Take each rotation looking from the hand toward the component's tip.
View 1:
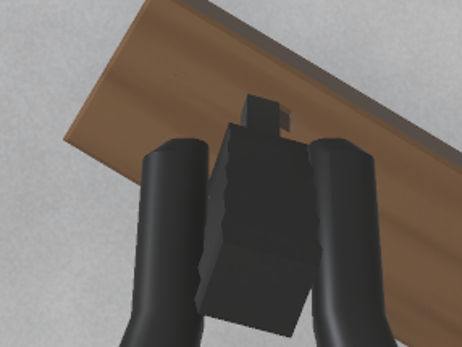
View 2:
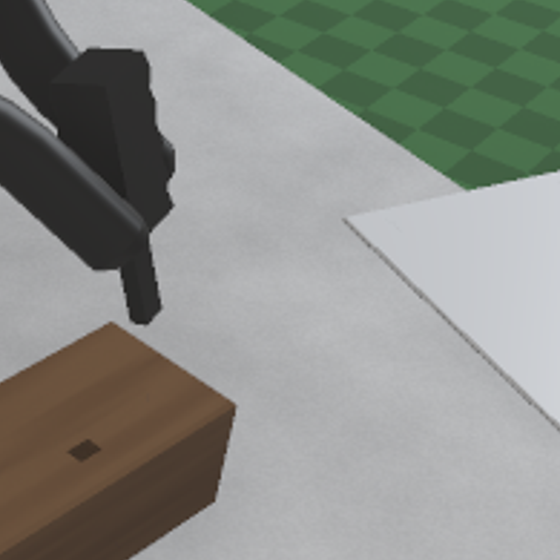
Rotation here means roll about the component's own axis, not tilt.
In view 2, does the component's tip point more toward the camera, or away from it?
Away

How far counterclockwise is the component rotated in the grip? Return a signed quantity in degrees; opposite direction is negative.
-17
